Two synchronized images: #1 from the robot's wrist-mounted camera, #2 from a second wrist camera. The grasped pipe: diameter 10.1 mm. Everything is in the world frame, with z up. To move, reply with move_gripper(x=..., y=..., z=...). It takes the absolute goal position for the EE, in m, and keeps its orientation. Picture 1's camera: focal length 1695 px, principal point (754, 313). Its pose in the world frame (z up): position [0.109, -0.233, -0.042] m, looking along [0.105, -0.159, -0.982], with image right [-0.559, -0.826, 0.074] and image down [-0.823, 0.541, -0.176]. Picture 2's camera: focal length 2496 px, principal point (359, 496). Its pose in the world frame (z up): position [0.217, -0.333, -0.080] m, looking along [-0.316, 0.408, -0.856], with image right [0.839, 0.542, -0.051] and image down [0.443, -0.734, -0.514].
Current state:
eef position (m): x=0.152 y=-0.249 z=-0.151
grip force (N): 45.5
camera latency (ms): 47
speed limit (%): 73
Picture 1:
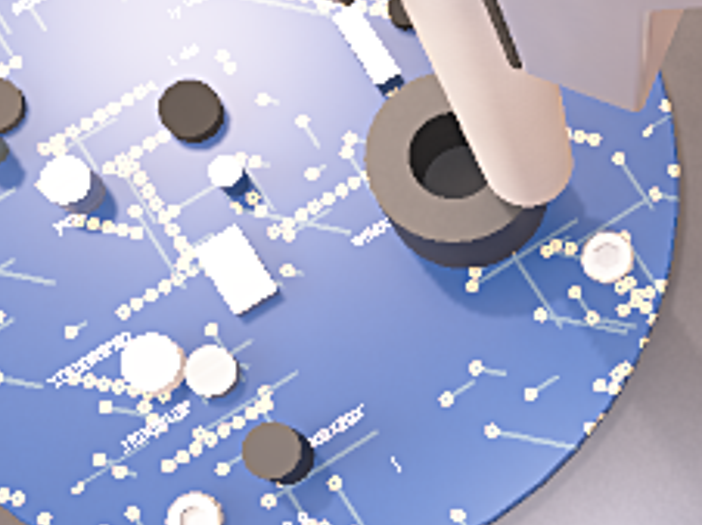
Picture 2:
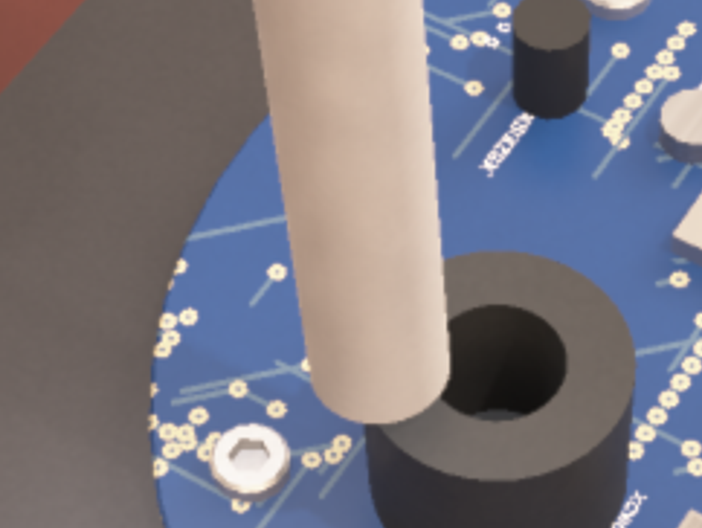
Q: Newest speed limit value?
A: 73%

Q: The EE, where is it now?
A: x=0.152 y=-0.249 z=-0.151
